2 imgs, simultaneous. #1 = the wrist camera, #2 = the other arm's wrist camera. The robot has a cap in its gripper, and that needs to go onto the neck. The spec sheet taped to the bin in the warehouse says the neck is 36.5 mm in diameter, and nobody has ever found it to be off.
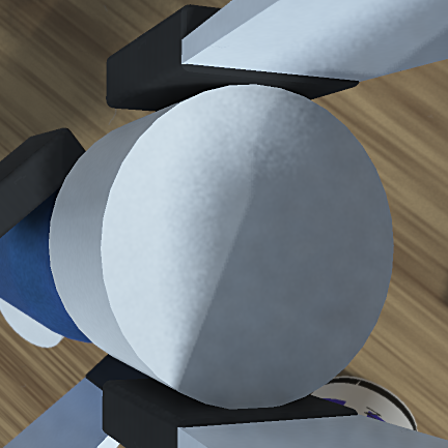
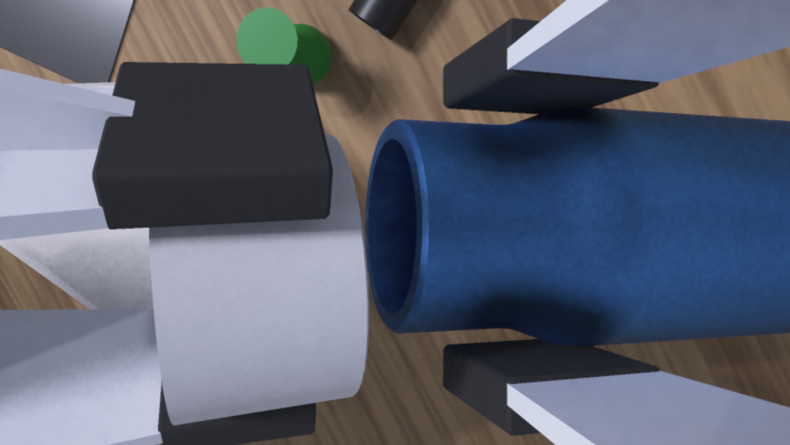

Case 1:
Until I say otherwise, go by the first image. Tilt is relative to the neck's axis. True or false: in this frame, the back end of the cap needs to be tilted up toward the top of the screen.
False
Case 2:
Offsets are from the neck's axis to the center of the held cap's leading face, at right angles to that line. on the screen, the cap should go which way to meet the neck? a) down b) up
a
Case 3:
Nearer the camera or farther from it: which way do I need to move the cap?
Farther from it.
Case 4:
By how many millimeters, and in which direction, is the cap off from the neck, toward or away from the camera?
5.5 mm toward the camera
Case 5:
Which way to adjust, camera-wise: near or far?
Far.
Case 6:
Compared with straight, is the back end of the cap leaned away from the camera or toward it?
Toward the camera
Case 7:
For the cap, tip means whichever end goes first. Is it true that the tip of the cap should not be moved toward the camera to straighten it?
No
